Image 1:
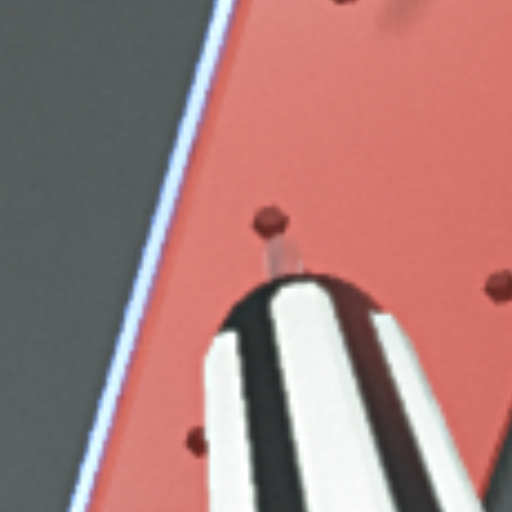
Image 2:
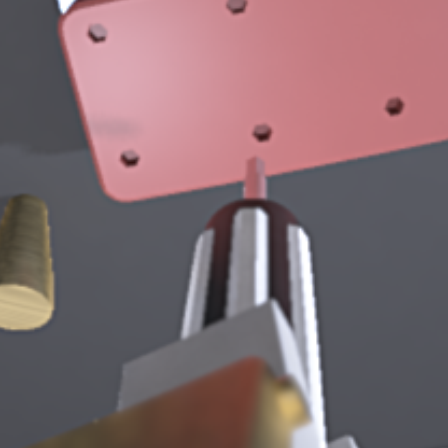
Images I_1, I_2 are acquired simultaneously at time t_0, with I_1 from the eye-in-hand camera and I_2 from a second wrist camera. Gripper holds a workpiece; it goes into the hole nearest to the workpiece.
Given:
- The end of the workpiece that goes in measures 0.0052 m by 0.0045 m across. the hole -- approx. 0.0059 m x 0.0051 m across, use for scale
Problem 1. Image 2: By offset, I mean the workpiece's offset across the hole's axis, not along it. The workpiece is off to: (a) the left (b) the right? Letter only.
a
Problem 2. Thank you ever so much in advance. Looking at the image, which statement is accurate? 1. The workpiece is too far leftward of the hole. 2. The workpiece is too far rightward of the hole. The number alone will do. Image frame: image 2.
1
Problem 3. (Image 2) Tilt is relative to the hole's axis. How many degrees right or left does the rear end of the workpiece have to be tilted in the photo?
4° right.
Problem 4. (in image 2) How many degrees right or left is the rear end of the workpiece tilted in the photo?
4° left.
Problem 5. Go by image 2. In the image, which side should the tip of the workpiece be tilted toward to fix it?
Left
